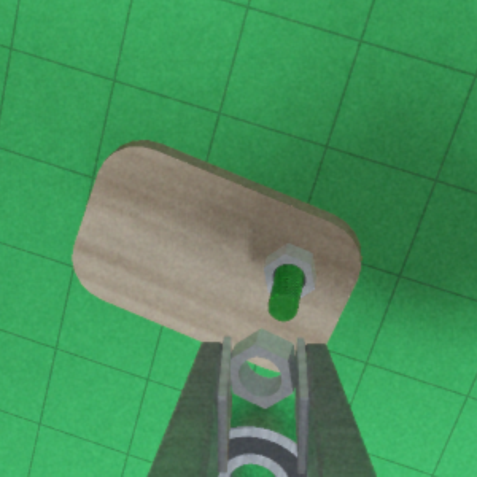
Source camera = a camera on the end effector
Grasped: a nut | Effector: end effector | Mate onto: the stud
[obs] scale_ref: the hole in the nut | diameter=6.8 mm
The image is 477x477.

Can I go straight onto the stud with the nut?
No. Swing the nut's rear end 5° right and 2° away from the camera, pivoting on its leading end. Shift the nut 0.7 mm right and 3.8 mm away from the camera. Then guide it straight on.

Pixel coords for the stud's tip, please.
[282, 308]

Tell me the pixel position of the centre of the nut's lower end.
[267, 358]

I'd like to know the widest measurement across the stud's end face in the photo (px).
31 px

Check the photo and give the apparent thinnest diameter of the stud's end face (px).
27 px

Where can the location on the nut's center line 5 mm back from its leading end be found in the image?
[260, 376]

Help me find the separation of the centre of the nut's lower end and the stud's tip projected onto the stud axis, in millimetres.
20.5 mm

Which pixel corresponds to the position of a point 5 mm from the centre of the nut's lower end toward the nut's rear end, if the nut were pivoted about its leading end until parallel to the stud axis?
[262, 378]

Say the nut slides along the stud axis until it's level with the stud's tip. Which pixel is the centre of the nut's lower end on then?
[282, 290]
